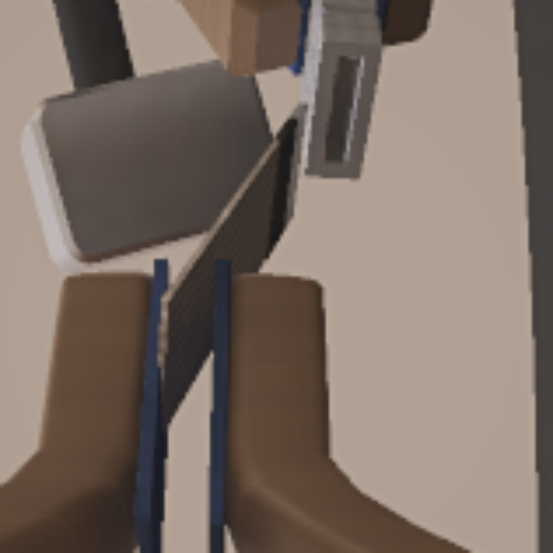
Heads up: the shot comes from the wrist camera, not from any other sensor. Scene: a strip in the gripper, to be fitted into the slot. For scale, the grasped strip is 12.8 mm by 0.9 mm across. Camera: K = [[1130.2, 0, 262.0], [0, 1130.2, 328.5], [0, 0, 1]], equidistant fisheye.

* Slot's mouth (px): (342, 113)
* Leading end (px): (296, 160)
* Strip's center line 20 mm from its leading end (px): (238, 250)
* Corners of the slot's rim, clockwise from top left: (340, 58), (361, 59), (343, 165), (324, 163)
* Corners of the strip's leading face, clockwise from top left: (299, 102), (307, 104), (293, 216), (285, 214)
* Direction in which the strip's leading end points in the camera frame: [0.28, -0.52, 0.81]
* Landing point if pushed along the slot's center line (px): (295, 143)
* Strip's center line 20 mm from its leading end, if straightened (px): (301, 309)

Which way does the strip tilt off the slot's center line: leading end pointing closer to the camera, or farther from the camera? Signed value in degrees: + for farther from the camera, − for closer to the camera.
19

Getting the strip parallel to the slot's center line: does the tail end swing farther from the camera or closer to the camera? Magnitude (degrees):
19 deg farther

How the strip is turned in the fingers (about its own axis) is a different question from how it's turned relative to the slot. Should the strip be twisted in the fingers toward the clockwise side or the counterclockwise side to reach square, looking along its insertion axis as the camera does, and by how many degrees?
the counterclockwise side, 4 degrees

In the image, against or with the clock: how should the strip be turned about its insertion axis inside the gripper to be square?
against the clock

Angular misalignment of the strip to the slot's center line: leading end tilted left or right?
Right

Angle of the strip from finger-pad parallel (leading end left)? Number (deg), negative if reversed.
-17

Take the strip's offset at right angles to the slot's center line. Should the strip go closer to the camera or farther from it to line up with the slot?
Closer
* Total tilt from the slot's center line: 24 deg
